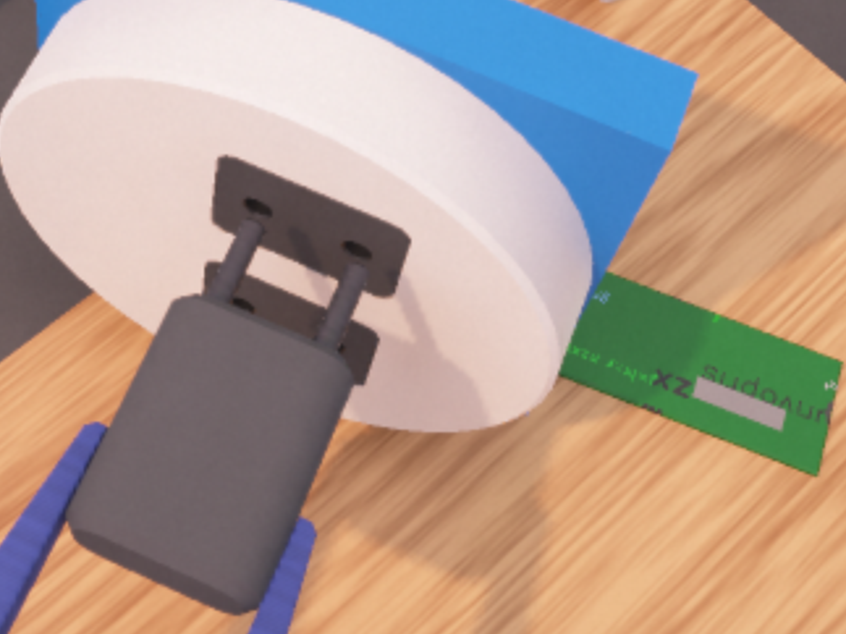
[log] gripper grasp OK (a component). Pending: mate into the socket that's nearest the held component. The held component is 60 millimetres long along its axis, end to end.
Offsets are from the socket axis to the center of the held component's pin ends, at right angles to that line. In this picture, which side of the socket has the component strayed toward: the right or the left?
It has strayed toward the right.
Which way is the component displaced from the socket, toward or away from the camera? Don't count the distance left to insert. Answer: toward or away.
toward
